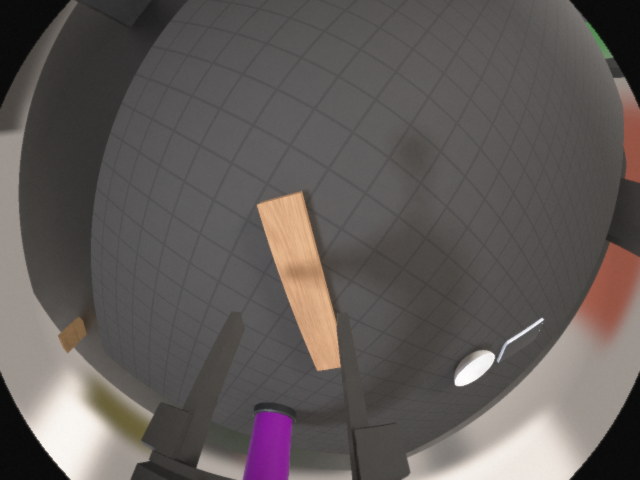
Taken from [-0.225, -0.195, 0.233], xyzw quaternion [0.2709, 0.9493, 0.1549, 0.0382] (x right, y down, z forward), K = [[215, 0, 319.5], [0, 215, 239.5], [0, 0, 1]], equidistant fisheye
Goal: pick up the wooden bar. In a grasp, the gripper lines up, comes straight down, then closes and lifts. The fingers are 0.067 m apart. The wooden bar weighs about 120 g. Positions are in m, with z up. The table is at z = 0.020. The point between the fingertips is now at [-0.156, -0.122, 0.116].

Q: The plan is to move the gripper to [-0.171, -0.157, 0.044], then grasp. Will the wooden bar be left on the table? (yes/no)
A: yes
